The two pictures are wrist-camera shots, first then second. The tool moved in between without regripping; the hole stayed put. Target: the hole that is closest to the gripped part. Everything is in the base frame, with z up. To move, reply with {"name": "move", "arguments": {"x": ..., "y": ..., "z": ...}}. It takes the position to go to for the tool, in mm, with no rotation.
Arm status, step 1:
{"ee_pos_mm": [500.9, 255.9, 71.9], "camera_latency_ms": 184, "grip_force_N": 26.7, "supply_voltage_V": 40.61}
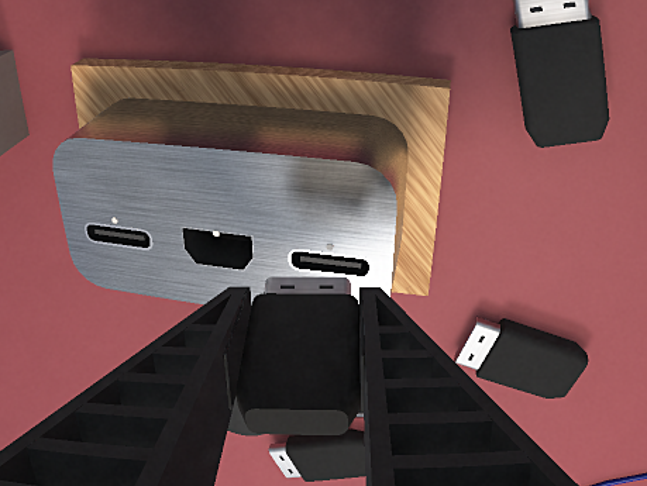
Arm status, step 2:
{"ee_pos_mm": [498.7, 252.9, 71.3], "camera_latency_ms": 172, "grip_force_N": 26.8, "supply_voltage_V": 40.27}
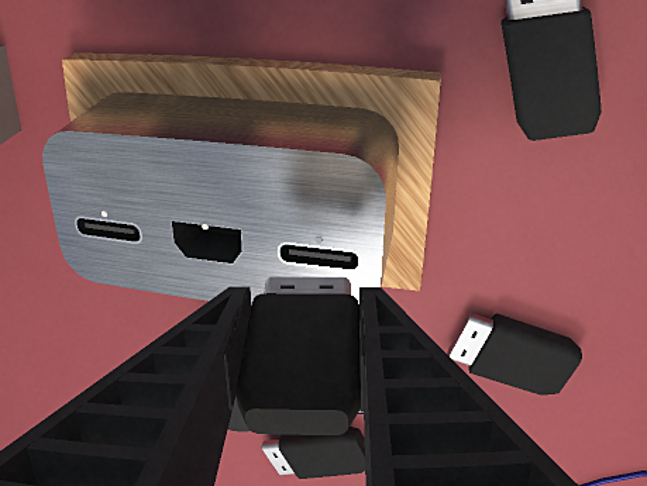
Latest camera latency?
172 ms
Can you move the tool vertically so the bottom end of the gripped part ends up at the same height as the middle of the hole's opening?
{"name": "move", "arguments": {"x": 498.7, "y": 252.9, "z": 54.9}}
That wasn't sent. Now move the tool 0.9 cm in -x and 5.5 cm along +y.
{"name": "move", "arguments": {"x": 489.7, "y": 307.9, "z": 71.3}}
